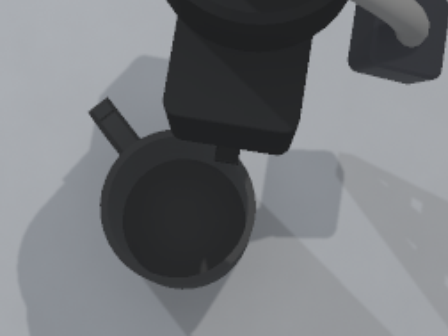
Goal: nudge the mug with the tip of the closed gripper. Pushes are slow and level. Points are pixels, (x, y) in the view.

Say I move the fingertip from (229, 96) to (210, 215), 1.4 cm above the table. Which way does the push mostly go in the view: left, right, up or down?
down

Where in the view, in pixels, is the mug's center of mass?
(173, 204)

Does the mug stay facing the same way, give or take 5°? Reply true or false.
false
